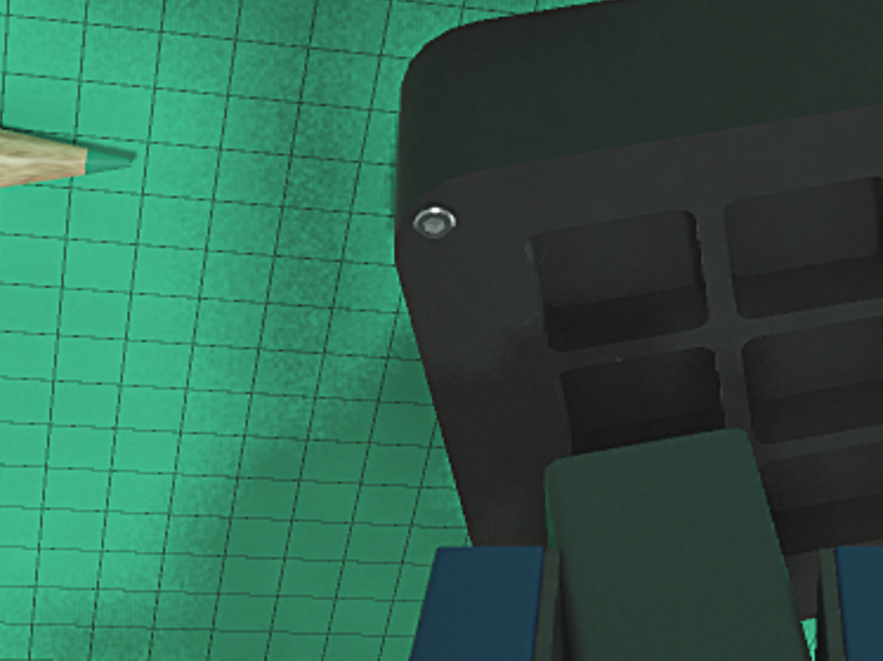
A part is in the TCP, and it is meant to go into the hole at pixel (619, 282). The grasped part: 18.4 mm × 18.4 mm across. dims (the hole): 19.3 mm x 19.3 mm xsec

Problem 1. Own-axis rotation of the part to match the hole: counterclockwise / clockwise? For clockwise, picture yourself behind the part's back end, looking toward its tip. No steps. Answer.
Counterclockwise

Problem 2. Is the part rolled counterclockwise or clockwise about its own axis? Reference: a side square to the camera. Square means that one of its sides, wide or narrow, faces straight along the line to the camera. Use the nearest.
Clockwise

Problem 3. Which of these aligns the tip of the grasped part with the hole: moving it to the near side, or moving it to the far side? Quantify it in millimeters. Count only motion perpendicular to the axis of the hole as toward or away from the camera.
11.6 mm to the far side

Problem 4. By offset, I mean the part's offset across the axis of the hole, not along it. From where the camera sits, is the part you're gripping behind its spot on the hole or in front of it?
In front

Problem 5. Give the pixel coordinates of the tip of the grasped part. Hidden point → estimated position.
(647, 507)

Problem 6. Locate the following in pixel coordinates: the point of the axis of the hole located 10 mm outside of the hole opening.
(627, 352)

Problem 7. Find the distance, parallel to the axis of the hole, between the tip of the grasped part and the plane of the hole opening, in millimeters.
37.9 mm

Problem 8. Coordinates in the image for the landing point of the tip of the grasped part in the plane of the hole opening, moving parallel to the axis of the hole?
(613, 207)

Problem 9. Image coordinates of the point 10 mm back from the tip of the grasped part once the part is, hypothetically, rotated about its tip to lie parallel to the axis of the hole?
(658, 610)

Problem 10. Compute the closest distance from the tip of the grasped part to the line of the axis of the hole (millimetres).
11.6
